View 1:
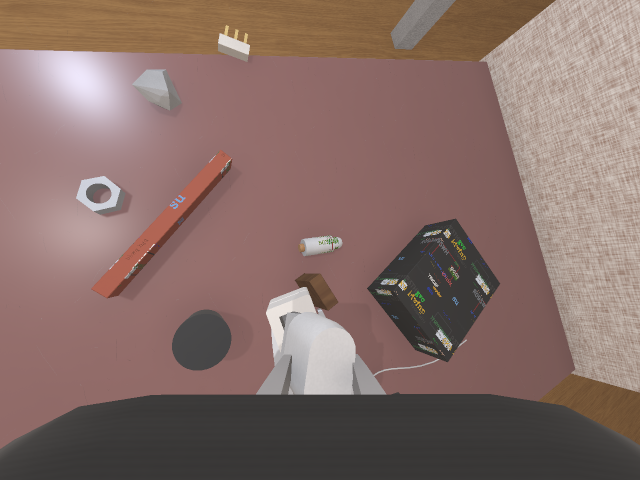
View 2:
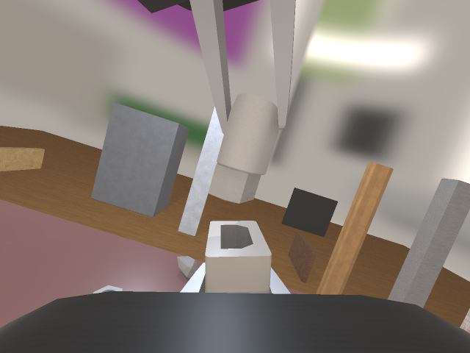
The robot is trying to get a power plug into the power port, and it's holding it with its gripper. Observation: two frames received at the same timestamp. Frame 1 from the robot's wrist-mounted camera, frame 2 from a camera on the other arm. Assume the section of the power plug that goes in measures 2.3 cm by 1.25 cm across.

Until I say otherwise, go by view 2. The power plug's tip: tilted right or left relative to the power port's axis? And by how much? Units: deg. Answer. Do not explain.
left, 15°
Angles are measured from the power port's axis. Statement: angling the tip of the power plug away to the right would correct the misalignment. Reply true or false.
true
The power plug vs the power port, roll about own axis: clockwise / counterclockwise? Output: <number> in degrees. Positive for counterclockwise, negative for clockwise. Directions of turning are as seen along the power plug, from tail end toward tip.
-30
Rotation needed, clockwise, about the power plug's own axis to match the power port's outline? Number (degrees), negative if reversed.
-30
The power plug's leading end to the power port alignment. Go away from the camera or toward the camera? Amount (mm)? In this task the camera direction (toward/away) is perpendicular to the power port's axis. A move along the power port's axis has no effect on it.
toward, 2.8 mm
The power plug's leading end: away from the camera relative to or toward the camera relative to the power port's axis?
away
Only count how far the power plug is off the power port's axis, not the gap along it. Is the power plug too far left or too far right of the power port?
left
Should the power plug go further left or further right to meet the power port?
right
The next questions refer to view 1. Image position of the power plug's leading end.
[296, 340]
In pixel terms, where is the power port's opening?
[299, 333]
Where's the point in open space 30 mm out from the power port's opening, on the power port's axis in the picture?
[301, 359]
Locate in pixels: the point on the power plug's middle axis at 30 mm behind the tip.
[320, 362]
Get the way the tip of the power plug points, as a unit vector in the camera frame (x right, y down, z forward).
[-0.35, 0.10, 0.93]
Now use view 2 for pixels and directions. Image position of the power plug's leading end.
[234, 196]
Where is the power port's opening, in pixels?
[235, 235]
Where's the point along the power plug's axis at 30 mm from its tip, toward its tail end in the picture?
[254, 128]
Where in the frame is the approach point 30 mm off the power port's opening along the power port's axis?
[237, 164]
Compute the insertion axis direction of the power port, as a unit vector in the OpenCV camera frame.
[-0.02, 0.99, 0.13]
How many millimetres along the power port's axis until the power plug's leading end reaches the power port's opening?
16.1 mm
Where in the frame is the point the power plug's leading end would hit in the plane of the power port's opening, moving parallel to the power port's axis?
[233, 232]
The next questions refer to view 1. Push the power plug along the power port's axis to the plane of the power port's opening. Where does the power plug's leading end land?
[295, 329]
